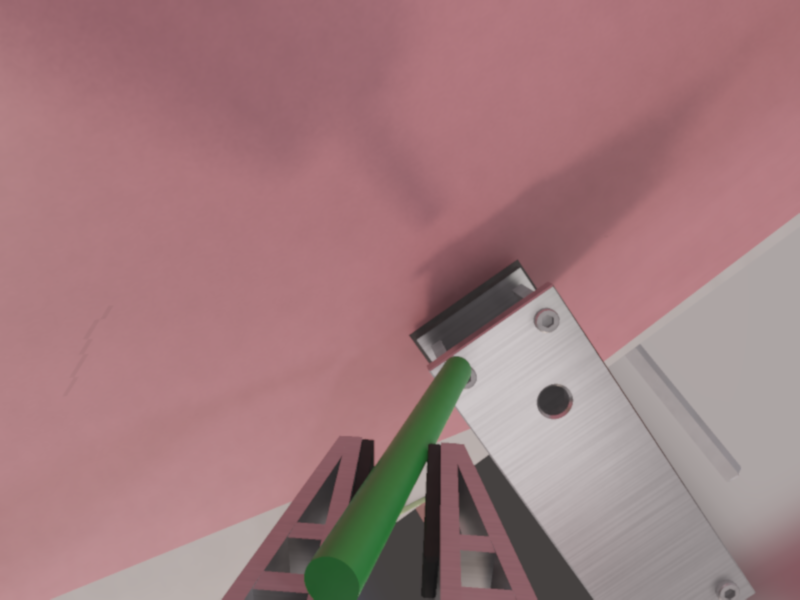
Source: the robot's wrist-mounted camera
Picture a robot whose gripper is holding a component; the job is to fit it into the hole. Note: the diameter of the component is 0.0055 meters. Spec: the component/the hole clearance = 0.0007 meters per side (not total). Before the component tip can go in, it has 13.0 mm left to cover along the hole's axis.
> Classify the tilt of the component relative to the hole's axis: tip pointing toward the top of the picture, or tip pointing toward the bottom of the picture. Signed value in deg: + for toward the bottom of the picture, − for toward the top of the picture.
-2
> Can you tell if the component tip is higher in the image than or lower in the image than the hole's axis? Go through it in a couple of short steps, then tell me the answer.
Tip at (457, 369), hole at (554, 401)
Gap along the axis ≈ 13.0 mm
Pushed straight in, it lands at (448, 352)
Its miss has a component of 51.1 px toward the top of the picture
Scale that way ≈ 4.47 px/mm
Offset = 51.1 / 4.47 = 11.4 mm
Answer: higher
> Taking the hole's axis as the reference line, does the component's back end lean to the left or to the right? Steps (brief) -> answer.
Tip at (457, 369)
50 mm back along its center line: (382, 496)
If it were straight, that would be at (523, 492)
The difference has a component of 137.8 px to the left
At about 8.55 px/mm, that's 137.8 / 8.55 = 16.1 mm
Its back end leans asin(16.1 / 50) = 19° that way, so its tip points to the right
Answer: left
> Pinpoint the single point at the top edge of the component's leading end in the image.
(457, 355)
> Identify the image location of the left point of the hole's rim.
(539, 401)
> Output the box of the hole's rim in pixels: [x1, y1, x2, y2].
[539, 386, 570, 416]
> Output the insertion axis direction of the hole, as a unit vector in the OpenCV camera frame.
[-0.06, -0.17, 0.98]
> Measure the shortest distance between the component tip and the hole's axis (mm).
26.3
